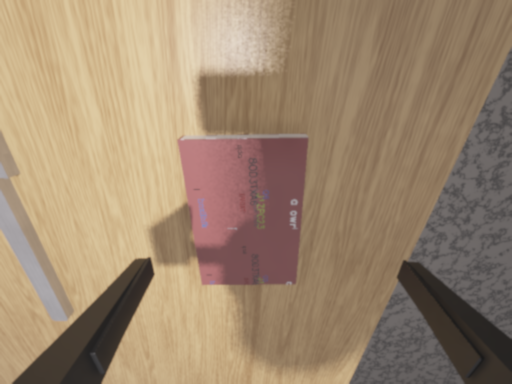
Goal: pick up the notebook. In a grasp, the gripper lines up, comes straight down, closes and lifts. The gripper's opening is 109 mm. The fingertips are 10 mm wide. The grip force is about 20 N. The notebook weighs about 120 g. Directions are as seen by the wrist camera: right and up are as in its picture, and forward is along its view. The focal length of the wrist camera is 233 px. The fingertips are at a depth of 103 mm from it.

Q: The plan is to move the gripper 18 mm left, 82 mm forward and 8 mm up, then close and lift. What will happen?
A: The fingers miss it, and close on air.
